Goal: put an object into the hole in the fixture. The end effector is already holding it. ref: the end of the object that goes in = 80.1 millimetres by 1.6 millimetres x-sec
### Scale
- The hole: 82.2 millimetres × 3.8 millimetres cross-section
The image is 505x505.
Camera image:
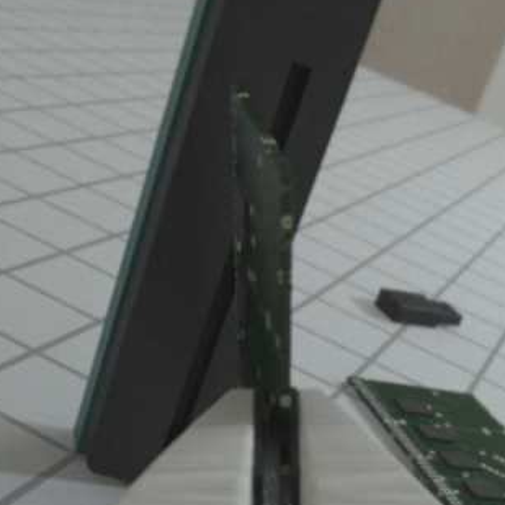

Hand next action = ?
Twist the object 19 degrees clockwise, as seen from its rear end. Then guide it straight in.
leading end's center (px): [240, 312]
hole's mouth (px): [230, 276]
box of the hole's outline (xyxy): [162, 61, 312, 452]
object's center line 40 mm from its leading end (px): [275, 423]
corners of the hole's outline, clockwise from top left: [293, 61], [312, 68], [179, 452], [162, 449]
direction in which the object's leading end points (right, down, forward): [-0.17, -0.54, 0.82]
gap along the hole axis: 15.7 mm
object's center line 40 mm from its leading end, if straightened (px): [284, 425]
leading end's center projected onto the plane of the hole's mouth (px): [226, 277]
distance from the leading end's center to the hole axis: 0.7 mm
